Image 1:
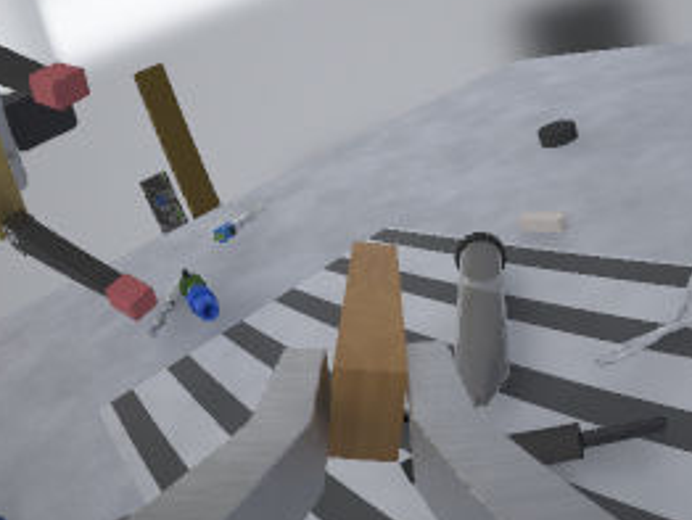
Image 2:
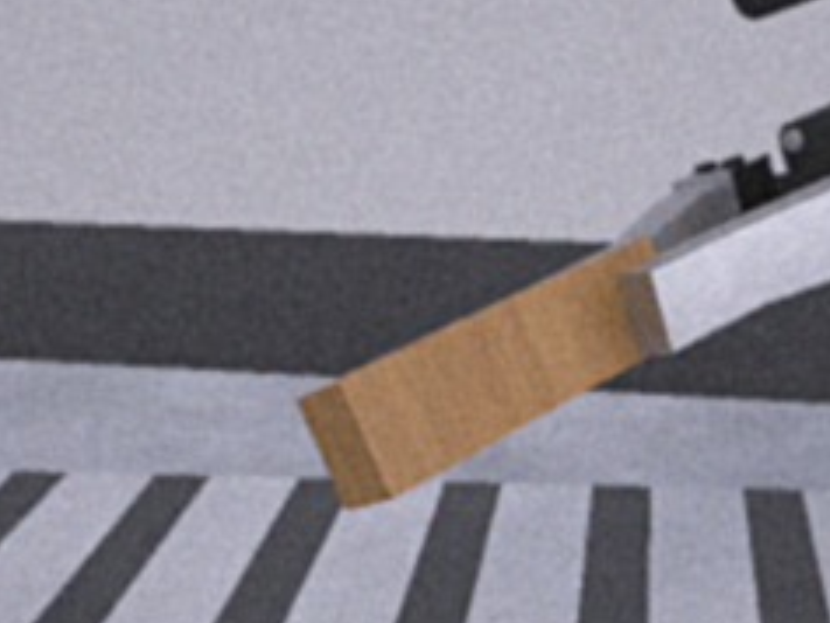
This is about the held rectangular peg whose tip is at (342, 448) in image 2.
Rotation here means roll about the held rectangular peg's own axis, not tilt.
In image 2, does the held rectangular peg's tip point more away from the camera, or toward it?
Toward
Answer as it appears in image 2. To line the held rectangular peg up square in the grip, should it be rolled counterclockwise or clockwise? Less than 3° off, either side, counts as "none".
Clockwise
